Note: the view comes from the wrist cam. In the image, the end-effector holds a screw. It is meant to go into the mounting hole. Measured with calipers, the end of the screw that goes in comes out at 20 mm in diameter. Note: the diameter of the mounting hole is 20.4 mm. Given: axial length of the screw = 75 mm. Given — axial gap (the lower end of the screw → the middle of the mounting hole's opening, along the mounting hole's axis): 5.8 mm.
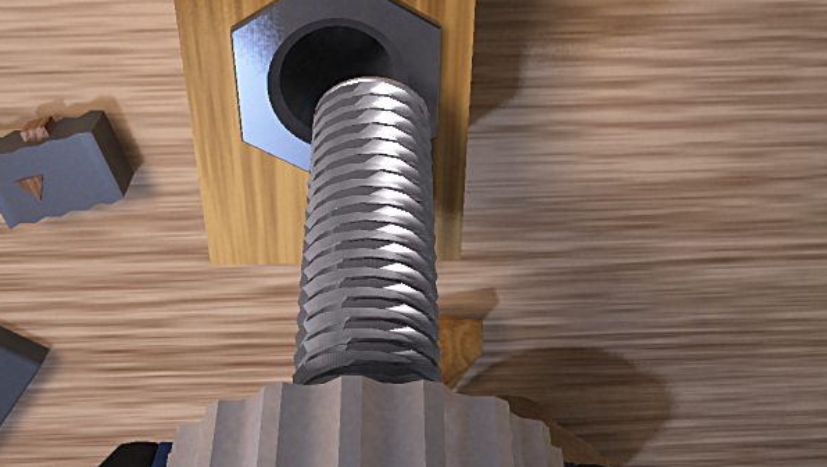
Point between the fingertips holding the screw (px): (366, 464)
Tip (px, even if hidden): (371, 117)
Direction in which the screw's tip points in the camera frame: [0.01, -0.79, 0.61]
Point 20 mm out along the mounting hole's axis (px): (336, 138)
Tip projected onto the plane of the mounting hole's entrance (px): (370, 103)
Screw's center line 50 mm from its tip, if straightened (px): (381, 296)
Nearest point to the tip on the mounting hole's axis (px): (337, 100)
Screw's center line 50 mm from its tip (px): (366, 383)
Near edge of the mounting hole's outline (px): (336, 29)

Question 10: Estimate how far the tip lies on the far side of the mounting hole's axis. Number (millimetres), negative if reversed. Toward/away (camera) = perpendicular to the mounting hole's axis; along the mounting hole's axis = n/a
3

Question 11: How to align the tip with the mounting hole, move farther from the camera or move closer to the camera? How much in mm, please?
Closer, 3 mm

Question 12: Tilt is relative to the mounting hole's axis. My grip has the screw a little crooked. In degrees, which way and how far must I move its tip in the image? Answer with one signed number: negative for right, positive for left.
2°

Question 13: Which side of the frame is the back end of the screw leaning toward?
Left
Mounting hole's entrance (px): (337, 87)

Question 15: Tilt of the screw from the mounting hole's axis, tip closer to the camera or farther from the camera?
Closer

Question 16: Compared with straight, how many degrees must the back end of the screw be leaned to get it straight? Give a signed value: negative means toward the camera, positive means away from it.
-19°
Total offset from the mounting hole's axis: 6 mm
